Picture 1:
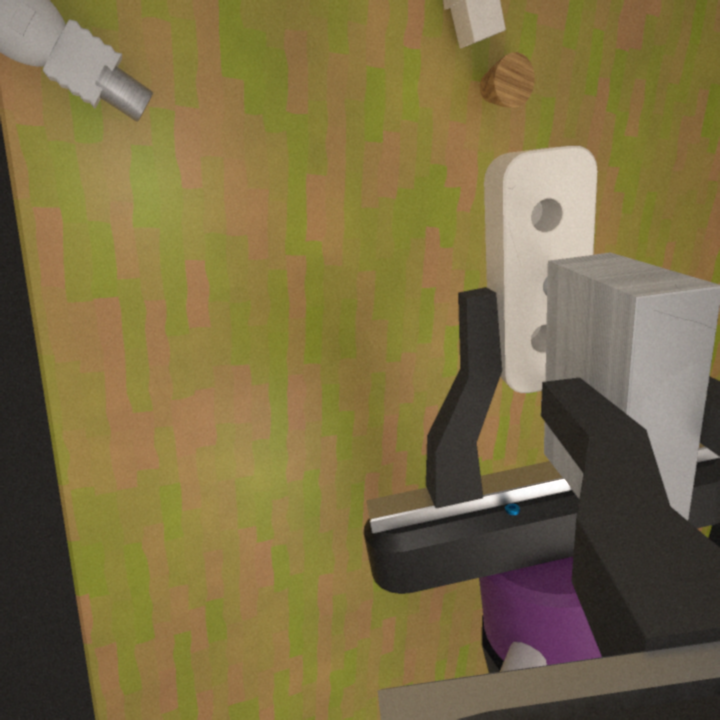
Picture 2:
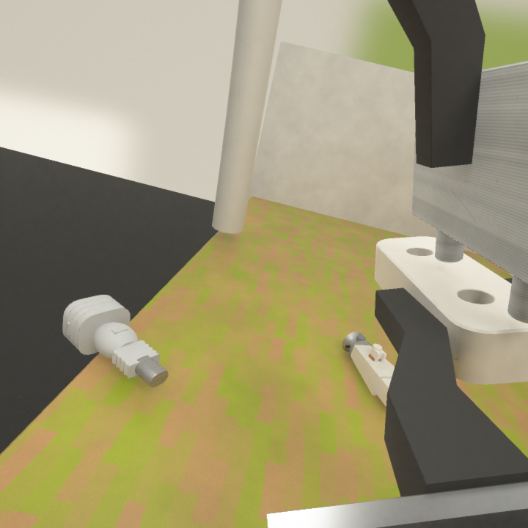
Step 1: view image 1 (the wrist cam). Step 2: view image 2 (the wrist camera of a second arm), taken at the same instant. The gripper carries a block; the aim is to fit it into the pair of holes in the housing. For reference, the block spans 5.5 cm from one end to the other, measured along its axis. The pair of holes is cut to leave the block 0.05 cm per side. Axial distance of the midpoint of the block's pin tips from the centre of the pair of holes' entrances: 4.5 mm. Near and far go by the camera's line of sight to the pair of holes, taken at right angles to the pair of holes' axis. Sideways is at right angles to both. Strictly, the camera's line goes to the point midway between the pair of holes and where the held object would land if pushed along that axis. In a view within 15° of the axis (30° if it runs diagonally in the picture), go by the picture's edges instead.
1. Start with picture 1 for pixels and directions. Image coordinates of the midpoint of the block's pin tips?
(554, 344)

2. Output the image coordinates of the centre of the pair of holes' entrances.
(546, 279)

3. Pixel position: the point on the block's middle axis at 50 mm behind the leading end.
(651, 418)

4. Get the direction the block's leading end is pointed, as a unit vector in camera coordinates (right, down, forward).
[-0.07, -0.35, 0.93]

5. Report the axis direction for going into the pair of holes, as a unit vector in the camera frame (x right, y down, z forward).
[-0.12, -0.35, 0.93]

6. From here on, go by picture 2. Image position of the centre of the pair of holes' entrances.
(443, 270)

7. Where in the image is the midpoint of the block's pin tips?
(481, 282)

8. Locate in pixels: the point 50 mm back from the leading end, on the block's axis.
(504, 90)

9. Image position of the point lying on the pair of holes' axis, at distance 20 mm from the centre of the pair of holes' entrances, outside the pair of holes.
(451, 212)

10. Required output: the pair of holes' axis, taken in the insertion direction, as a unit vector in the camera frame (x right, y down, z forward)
[0.06, 0.93, 0.37]

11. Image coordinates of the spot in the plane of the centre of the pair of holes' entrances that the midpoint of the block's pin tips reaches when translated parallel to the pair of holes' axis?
(479, 296)

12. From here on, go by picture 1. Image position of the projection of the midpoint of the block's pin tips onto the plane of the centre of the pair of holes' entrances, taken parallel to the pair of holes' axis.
(547, 340)

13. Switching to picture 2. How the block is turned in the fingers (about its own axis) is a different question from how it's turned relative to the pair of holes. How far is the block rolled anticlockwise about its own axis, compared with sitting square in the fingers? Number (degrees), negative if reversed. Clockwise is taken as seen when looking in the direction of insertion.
1

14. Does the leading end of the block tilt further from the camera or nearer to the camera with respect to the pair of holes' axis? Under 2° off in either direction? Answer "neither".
neither

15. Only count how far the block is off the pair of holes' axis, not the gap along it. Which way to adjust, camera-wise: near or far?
Far.

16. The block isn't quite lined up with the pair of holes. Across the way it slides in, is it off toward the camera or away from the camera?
toward

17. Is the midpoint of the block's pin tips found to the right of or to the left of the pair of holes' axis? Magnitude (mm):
right, 10.8 mm

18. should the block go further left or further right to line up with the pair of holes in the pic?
further left

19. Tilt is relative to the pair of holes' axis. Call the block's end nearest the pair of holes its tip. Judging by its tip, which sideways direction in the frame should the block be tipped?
Left

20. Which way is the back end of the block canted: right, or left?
It's canted left.

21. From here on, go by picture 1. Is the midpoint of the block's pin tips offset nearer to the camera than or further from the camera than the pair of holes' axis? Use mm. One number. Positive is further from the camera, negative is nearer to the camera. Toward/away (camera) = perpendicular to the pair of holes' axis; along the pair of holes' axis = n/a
12.0

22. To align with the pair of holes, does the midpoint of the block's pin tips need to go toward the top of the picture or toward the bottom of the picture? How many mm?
up, 15.8 mm
